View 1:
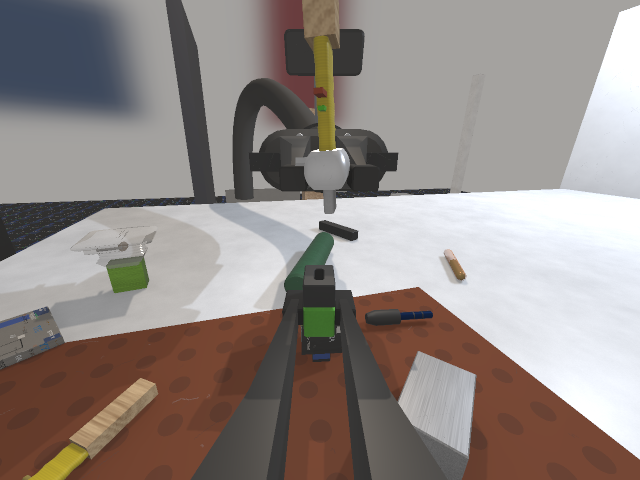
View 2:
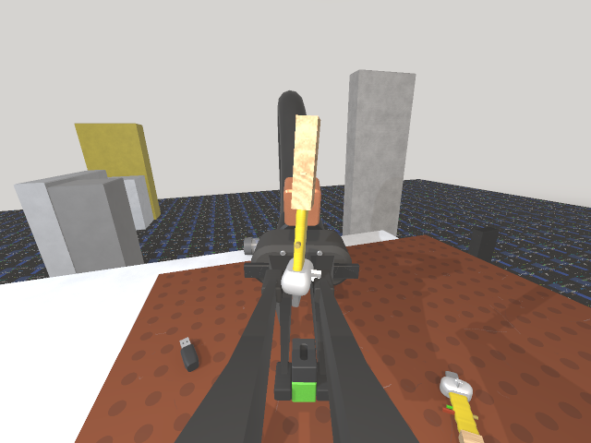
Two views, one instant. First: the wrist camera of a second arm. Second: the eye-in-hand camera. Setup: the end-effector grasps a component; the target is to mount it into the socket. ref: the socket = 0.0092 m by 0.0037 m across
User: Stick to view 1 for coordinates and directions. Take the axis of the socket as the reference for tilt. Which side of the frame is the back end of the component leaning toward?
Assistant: Left
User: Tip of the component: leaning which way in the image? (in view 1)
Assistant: Right
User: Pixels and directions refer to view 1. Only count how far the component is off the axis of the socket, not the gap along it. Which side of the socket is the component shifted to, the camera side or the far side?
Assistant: The camera side, 4.2 mm.
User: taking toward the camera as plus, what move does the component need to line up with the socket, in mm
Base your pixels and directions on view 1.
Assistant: -4.2 mm
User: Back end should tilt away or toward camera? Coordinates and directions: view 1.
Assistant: away
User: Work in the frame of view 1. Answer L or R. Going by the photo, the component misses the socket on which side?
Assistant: R
